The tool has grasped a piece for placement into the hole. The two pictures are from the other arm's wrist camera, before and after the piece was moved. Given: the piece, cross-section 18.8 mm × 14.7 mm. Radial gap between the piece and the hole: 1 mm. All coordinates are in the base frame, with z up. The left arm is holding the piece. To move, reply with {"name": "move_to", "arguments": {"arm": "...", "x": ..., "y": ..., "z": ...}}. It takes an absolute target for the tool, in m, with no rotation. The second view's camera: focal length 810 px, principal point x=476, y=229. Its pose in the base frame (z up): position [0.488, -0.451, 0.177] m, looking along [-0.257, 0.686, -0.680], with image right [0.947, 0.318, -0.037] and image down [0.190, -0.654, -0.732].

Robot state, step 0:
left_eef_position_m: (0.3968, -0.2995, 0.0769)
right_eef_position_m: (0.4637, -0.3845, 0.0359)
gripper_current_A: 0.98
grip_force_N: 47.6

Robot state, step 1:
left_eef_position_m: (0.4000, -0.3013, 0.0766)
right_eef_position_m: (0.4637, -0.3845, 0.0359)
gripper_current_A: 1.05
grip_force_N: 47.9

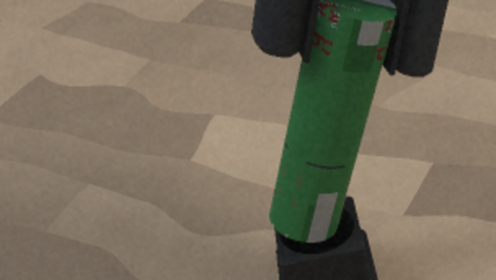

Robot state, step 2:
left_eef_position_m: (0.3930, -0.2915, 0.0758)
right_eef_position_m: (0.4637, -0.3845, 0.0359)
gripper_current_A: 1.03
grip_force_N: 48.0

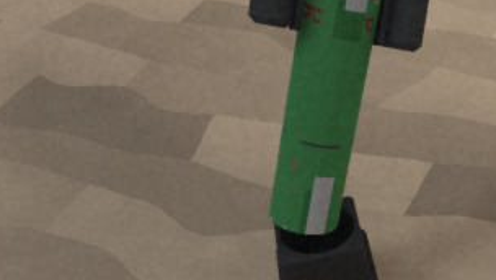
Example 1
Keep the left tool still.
{"name": "move_to", "arguments": {"arm": "left", "x": 0.3930, "y": -0.2915, "z": 0.0758}}
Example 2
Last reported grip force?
48.0 N
